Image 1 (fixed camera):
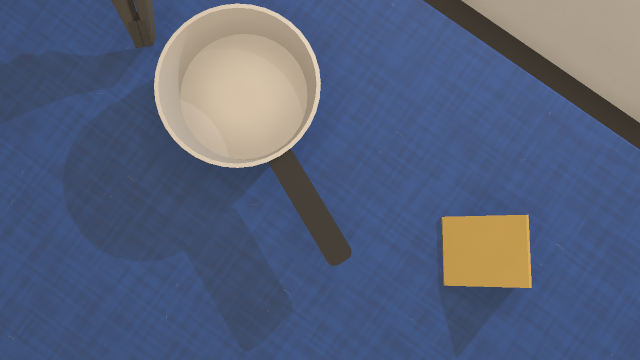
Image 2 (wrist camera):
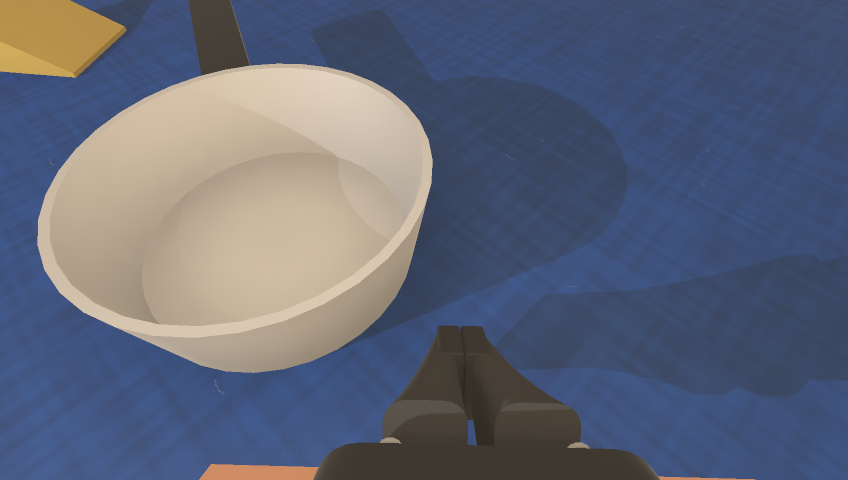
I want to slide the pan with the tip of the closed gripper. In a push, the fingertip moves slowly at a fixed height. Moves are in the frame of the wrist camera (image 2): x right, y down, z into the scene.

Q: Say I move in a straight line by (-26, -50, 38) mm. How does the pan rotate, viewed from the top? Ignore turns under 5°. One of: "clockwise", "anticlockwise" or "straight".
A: anticlockwise

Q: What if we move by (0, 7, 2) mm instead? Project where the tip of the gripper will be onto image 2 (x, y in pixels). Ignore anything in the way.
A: (458, 371)

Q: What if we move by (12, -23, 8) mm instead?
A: (489, 284)
